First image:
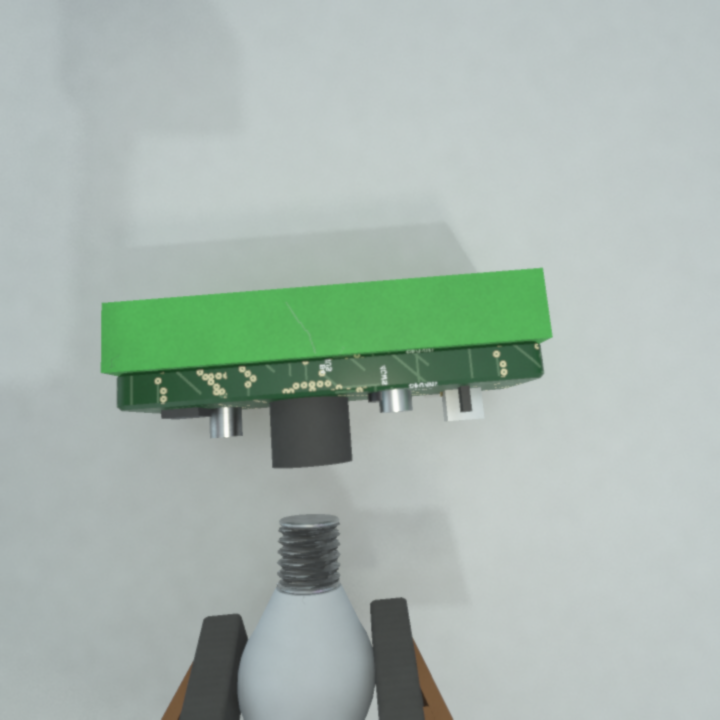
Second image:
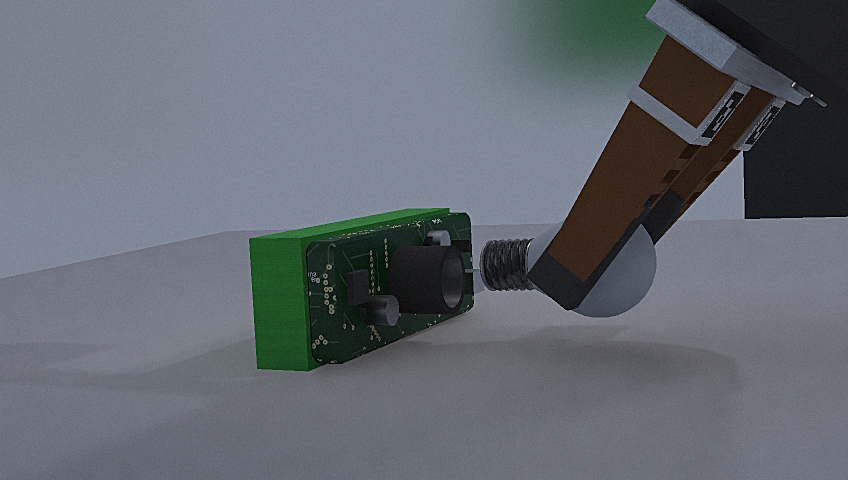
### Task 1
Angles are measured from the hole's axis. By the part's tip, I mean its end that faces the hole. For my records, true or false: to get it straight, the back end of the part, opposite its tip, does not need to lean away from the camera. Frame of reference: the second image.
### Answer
False
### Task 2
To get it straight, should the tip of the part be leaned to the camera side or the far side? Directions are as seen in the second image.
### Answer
Lean it 4° to the camera side.
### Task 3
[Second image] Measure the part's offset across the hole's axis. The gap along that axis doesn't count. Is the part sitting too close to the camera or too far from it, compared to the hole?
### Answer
Too close
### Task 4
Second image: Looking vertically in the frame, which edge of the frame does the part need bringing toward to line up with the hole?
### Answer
The bottom edge
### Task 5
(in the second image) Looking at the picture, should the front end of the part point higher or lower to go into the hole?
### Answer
higher
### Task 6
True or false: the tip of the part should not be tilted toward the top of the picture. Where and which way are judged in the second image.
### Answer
False
